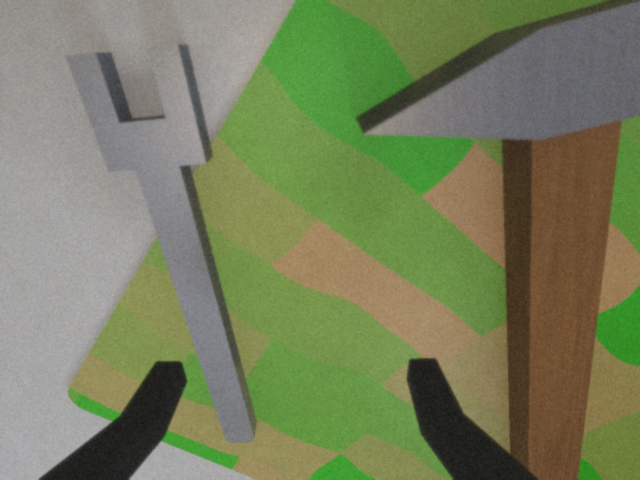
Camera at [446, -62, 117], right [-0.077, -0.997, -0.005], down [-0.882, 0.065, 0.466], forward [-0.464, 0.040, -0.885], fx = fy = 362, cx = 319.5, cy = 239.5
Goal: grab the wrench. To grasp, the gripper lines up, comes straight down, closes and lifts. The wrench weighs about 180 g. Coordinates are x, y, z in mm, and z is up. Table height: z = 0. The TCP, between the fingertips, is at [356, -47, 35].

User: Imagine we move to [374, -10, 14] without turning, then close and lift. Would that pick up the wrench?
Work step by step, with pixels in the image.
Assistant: Open fingertips: [91, 293] and [292, 290]
Their height above the table: 14 mm
Way in: clear.
Between the pads: nothing. They close 5 mm short of it.
Answer: No

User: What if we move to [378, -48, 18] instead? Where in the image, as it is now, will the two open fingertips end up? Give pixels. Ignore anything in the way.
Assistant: [188, 285] and [402, 282]
